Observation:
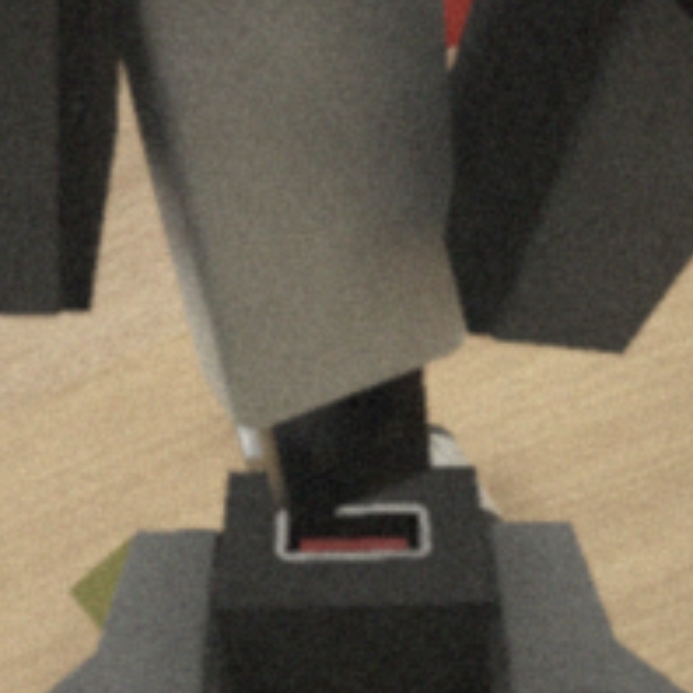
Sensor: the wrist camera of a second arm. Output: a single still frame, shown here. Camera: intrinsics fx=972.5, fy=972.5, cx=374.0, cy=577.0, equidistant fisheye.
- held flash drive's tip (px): (353, 484)
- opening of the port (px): (353, 532)
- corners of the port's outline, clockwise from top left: (285, 514), (419, 511), (423, 551), (284, 554)
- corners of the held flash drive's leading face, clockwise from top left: (272, 496), (407, 440), (434, 471), (295, 531)
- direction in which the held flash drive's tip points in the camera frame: [0.10, 0.66, 0.75]
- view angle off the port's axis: 41°
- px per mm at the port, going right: 11.1
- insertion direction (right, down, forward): [0.00, 0.62, 0.78]
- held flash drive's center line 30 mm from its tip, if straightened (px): (347, 128)
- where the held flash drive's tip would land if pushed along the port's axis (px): (355, 575)
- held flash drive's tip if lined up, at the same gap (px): (351, 440)
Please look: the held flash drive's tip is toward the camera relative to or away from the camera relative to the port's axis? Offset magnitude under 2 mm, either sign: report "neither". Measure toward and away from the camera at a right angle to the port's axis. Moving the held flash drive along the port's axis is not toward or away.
toward
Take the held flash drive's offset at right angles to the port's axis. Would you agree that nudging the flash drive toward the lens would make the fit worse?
Yes
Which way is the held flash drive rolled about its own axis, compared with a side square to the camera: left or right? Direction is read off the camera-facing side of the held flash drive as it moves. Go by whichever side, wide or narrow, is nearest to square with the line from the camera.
right
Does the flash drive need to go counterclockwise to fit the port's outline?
No
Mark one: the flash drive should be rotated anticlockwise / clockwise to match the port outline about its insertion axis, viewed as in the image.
clockwise
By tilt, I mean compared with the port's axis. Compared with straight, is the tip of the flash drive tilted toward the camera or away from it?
The tip is tilted 3° toward the camera.
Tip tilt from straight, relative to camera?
3° toward the camera.
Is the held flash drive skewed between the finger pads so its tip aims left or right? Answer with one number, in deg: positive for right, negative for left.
16
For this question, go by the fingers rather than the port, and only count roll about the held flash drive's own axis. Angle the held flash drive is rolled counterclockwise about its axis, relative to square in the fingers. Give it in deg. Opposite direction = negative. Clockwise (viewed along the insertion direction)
19
